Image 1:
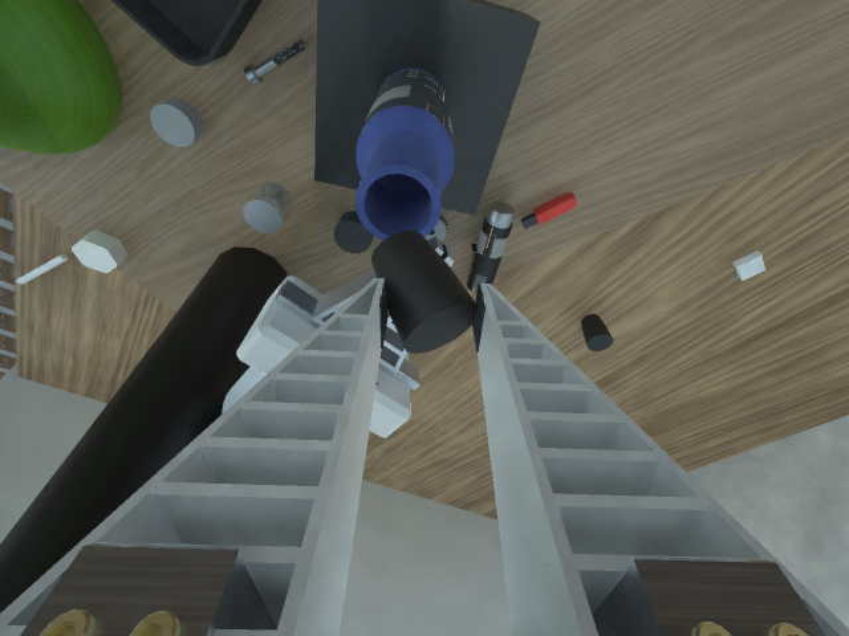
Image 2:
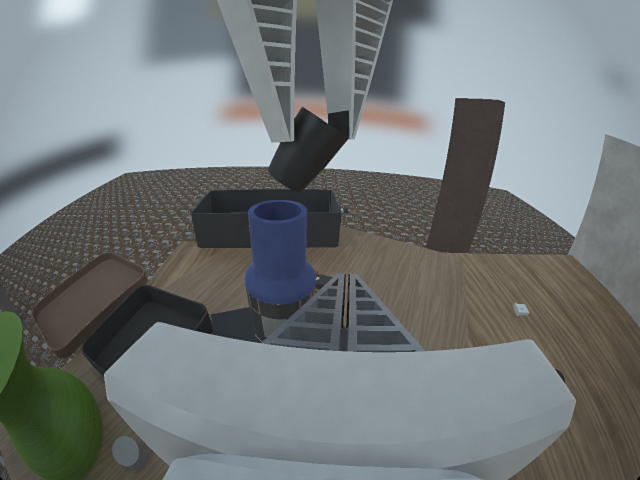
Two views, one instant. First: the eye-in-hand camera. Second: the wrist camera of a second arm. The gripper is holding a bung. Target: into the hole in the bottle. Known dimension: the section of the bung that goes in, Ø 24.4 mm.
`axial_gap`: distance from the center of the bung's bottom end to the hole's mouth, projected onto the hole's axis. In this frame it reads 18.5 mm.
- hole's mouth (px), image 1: (398, 207)
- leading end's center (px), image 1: (398, 252)
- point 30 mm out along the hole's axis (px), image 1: (391, 254)
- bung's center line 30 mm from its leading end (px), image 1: (438, 322)
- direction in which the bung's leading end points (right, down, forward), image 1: [-0.44, -0.79, 0.42]
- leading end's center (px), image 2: (285, 179)
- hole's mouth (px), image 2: (277, 210)
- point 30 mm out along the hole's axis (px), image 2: (276, 153)
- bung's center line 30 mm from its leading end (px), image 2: (321, 127)
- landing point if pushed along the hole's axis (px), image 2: (285, 214)
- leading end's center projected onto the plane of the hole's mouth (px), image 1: (402, 224)
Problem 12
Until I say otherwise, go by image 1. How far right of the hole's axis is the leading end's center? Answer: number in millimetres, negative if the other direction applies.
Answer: 2.2
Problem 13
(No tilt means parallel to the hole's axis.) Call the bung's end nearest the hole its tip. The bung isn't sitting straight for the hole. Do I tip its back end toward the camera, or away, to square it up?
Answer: Toward
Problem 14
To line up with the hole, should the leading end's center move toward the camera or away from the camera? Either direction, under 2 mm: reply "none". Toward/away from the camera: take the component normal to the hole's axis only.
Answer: toward
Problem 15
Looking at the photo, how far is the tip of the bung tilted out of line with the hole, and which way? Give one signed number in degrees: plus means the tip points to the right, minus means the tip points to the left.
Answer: -30°
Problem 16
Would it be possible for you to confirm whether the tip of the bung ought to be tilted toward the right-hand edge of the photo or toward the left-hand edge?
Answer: It ought to be tilted toward the right-hand edge.
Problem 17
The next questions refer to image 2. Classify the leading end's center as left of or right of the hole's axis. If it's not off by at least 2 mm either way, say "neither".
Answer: right
